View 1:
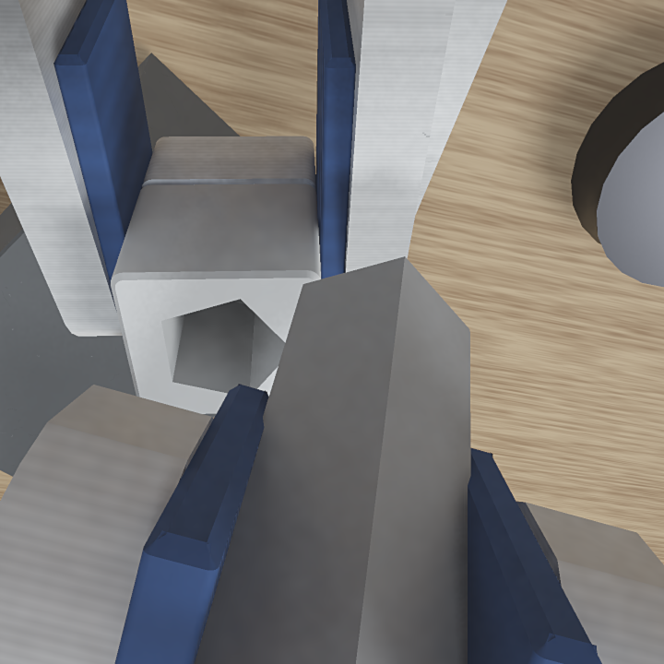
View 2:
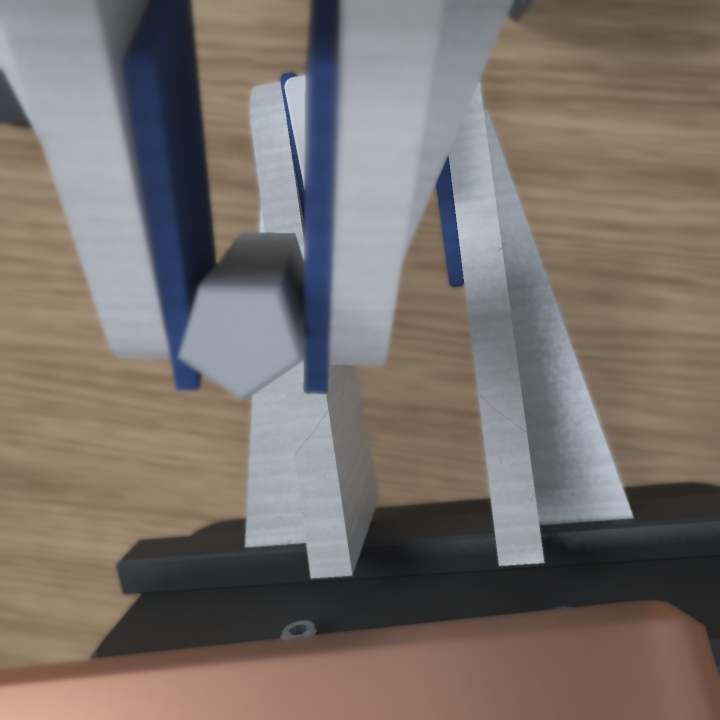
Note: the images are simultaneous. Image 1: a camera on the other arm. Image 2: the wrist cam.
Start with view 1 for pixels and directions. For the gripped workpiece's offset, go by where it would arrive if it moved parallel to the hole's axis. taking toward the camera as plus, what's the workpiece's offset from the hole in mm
+13 mm
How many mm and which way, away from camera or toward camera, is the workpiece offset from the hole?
13 mm toward the camera.
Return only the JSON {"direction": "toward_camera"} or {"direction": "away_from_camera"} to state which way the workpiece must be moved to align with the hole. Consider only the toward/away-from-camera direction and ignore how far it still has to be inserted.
{"direction": "away_from_camera"}
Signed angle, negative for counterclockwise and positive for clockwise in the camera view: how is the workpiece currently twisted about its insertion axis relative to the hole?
-6°
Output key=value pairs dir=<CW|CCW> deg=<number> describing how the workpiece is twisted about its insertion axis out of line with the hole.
dir=CCW deg=6
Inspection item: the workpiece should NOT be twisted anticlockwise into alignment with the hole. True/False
True
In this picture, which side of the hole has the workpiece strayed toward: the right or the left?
It has strayed toward the right.
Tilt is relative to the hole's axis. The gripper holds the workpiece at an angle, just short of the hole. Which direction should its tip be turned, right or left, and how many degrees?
Left, 11 degrees
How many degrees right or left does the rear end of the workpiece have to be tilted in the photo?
11° right.
